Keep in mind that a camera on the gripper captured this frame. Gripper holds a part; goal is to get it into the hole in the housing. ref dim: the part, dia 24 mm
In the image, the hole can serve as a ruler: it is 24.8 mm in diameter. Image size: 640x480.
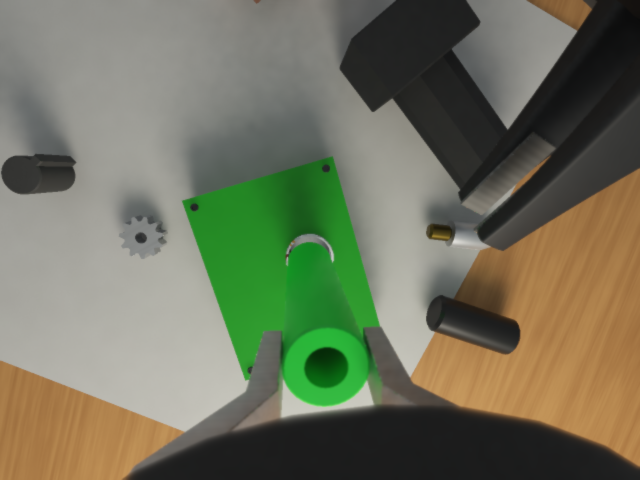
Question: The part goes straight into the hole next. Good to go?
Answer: No. Move the part 1 mm up in the image. Then guide it straight in.

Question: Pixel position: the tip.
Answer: [309, 263]

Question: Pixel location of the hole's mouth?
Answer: [309, 257]

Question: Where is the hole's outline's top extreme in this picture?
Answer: [309, 236]

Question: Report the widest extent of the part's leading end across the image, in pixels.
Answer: 44 px

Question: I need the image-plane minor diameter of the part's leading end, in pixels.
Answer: 42 px

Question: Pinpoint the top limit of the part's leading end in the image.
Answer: [309, 242]

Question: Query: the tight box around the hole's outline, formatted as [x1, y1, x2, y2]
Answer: [287, 236, 331, 278]

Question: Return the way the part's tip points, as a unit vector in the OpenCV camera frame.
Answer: [-0.06, -0.19, 0.98]

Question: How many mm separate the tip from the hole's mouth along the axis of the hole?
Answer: Can't tell exactly when looking along the axis: probably 5 to 29 mm. A side view would settle it.

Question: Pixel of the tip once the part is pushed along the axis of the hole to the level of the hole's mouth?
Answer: [308, 259]

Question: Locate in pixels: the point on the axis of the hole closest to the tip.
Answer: [310, 261]
